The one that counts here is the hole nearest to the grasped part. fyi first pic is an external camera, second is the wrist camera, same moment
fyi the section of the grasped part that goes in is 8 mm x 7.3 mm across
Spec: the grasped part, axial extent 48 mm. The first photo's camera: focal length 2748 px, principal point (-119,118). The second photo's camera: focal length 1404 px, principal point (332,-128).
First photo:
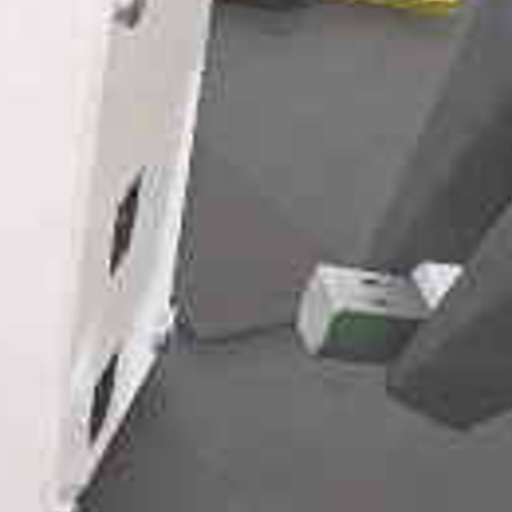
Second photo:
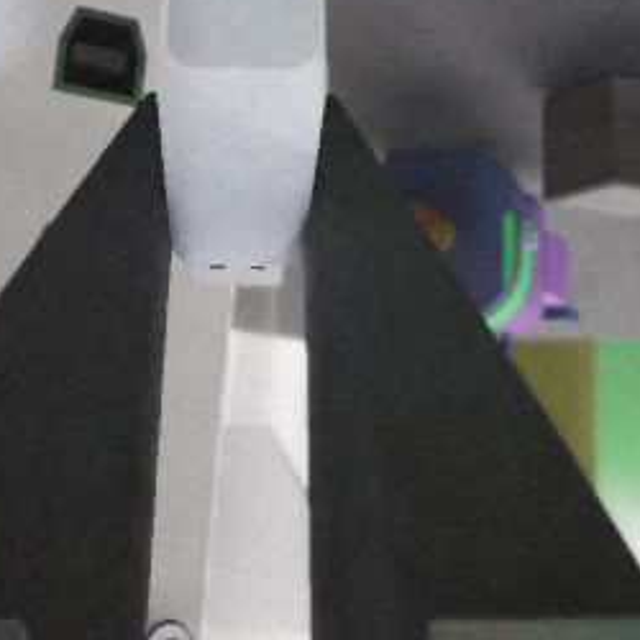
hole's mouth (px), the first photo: (124,225)
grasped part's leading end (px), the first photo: (315,313)
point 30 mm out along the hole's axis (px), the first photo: (391,290)
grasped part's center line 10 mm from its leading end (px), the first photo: (399,324)
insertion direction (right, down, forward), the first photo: [-0.93, -0.22, 0.28]
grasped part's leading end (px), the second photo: (237,247)
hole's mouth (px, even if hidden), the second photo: (73,274)
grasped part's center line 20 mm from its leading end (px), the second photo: (239,163)
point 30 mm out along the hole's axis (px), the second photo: (214,247)
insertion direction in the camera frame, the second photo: [-0.55, 0.30, 0.78]
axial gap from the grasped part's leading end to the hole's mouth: 23.2 mm
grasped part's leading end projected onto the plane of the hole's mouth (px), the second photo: (128,267)
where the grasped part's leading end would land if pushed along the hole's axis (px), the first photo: (107,262)
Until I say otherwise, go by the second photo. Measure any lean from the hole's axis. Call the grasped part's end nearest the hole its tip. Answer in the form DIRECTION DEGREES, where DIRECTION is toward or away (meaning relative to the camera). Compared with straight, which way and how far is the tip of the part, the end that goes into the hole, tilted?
away 26.4
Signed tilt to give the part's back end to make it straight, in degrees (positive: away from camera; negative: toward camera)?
+26.4°
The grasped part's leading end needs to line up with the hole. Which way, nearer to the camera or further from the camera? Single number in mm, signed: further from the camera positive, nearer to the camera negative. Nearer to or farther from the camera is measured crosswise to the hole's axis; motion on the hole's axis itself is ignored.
-6.3
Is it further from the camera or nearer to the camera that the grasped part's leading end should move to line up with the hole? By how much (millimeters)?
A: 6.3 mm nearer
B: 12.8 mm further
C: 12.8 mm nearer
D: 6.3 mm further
A
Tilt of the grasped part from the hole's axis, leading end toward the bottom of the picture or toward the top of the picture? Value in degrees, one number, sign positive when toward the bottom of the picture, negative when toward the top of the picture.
18.8
